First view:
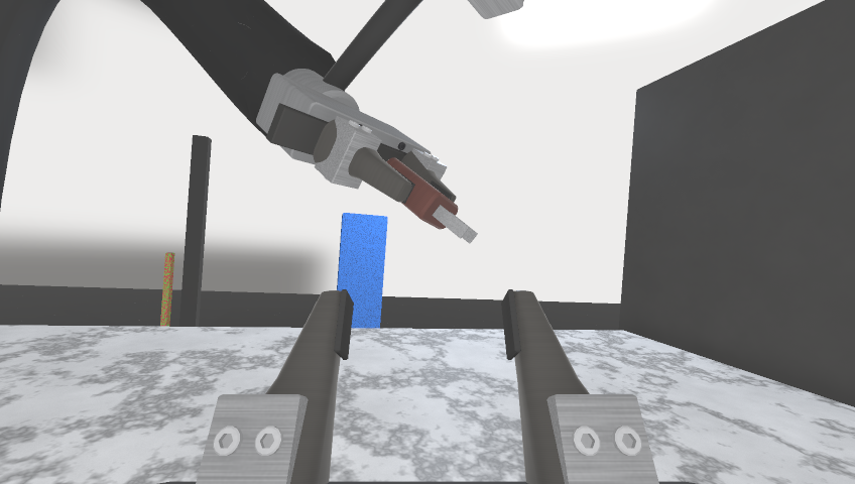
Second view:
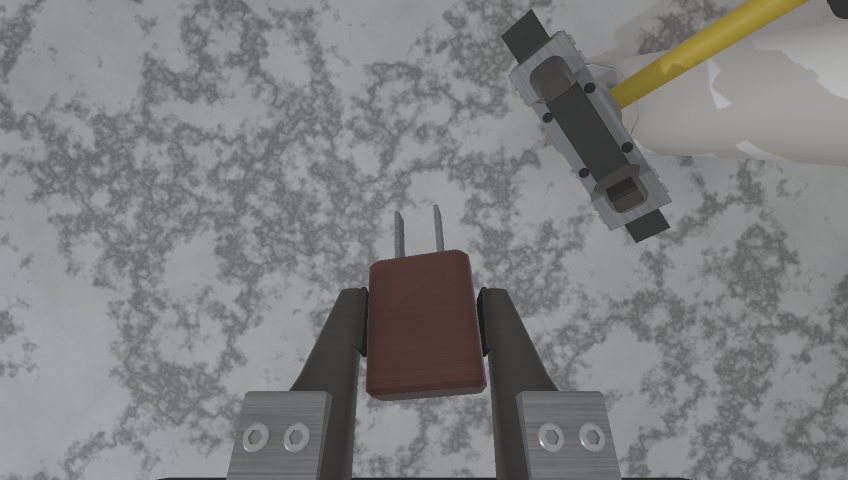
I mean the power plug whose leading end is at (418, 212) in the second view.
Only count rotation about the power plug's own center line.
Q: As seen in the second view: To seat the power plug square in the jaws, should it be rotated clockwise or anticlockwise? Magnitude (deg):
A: 12° clockwise

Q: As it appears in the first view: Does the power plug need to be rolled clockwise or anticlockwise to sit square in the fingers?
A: anticlockwise

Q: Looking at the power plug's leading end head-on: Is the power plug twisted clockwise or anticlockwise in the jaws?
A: clockwise
